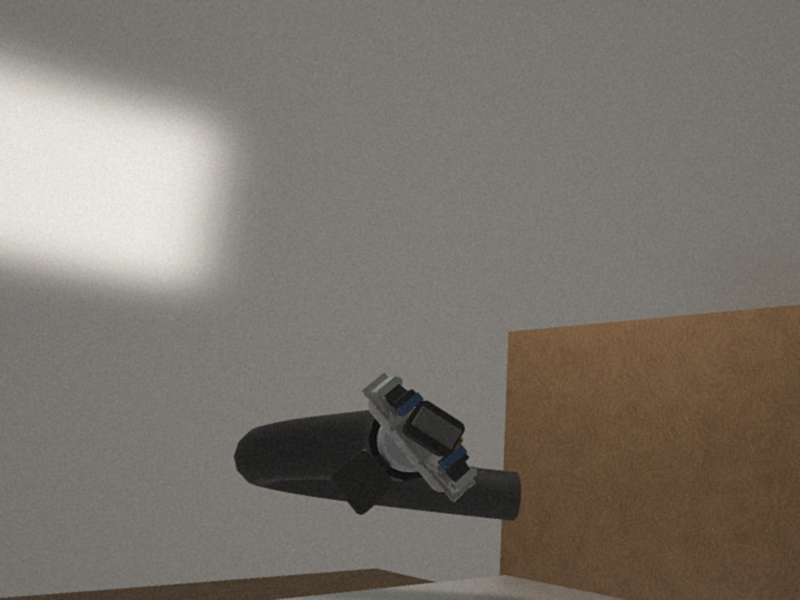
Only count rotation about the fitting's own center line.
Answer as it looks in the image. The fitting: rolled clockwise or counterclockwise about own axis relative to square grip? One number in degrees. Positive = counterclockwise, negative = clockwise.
18
